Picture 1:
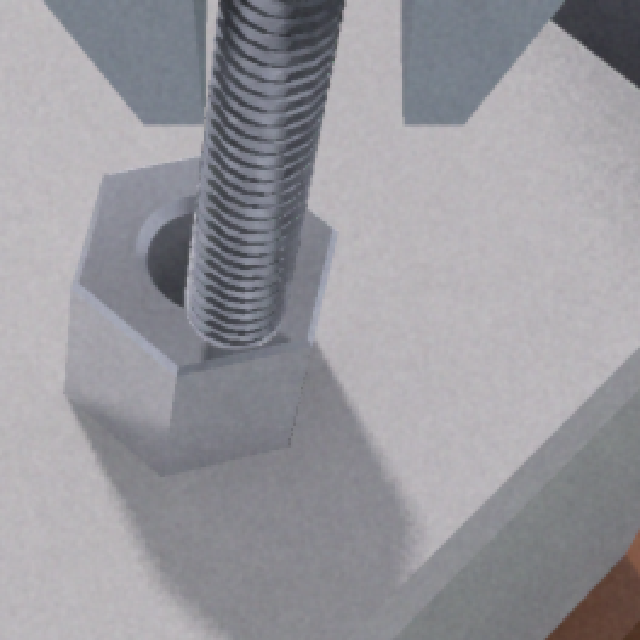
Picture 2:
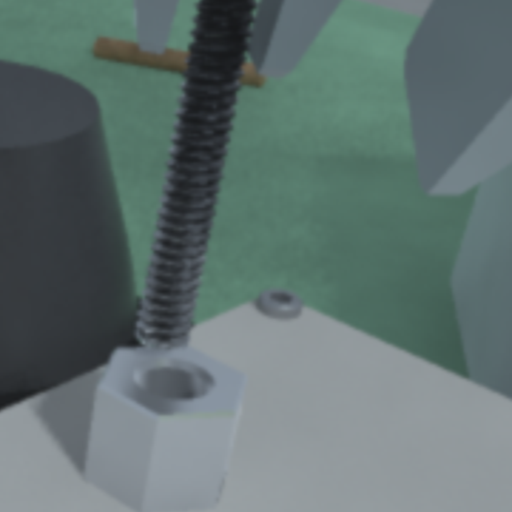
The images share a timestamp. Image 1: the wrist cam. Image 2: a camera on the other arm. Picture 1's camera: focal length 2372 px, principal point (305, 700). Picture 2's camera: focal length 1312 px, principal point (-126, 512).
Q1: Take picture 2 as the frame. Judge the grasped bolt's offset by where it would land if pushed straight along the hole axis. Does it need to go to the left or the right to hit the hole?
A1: right

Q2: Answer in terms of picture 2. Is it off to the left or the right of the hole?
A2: left

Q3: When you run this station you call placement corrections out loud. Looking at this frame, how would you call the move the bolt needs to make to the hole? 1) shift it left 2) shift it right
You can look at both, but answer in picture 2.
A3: 2

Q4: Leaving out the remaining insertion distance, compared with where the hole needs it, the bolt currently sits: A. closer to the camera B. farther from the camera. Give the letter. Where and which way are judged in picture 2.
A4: B

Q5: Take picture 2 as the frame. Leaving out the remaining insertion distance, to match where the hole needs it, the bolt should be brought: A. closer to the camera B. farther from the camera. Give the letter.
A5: A

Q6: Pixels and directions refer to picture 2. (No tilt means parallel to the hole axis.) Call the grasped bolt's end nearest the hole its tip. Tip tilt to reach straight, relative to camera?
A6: 5° away from the camera.

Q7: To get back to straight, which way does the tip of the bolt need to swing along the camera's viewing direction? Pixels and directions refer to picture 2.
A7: Away from the camera

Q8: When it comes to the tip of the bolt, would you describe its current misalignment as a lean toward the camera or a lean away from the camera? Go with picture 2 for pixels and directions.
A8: Toward
